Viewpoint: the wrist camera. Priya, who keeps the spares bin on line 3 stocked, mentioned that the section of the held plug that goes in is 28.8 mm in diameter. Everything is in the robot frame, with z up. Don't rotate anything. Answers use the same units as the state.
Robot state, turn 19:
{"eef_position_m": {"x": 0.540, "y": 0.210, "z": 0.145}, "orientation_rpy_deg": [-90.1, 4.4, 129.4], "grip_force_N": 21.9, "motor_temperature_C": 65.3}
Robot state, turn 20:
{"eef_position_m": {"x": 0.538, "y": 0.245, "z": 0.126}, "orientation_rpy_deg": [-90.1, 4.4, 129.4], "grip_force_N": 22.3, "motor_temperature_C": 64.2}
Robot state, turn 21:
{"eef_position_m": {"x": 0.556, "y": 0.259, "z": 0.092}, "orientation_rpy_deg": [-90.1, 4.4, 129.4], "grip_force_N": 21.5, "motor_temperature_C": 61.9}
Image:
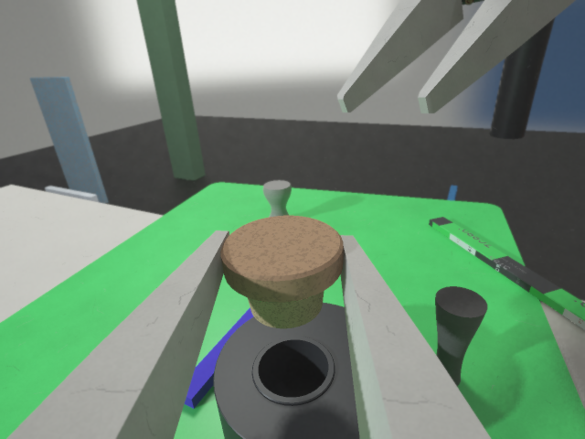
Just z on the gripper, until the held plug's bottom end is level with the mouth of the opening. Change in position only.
{"x": 0.000, "y": 0.000, "z": -0.035}

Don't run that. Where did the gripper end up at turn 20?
{"x": 0.538, "y": 0.245, "z": 0.126}

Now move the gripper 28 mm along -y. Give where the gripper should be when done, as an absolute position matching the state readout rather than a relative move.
{"x": 0.556, "y": 0.231, "z": 0.092}

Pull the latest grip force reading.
21.5 N
